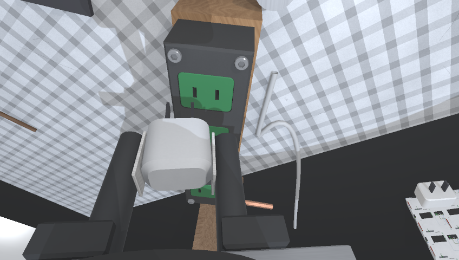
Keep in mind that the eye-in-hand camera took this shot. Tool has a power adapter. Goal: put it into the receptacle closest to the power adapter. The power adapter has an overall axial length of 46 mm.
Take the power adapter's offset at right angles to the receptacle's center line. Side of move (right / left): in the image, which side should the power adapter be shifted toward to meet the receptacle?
Right

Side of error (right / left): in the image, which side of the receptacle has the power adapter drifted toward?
Left

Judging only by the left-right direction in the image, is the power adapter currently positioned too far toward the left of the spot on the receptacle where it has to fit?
Yes

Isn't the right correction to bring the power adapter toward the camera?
Yes

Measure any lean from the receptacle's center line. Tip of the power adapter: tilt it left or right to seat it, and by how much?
Right by 12°

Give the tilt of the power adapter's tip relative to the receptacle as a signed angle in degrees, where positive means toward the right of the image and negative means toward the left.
-12°
